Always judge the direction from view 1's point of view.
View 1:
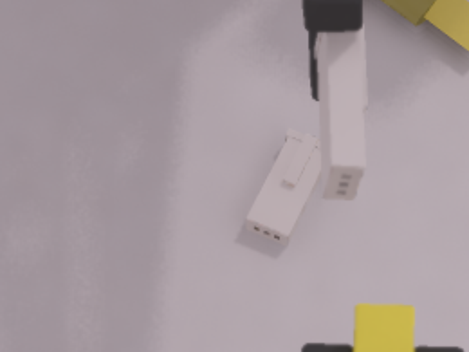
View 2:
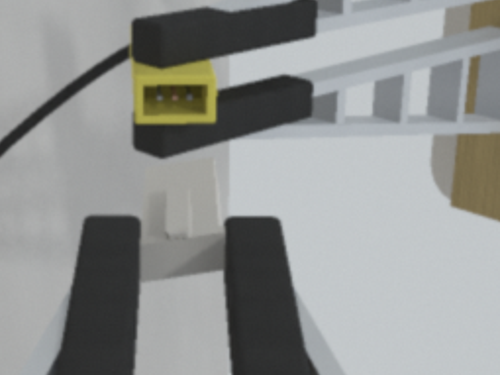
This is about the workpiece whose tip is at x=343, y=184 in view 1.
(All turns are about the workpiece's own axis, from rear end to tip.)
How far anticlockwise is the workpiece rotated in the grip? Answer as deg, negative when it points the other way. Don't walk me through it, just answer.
-10.1

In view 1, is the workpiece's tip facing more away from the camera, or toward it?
toward

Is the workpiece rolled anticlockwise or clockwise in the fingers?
clockwise
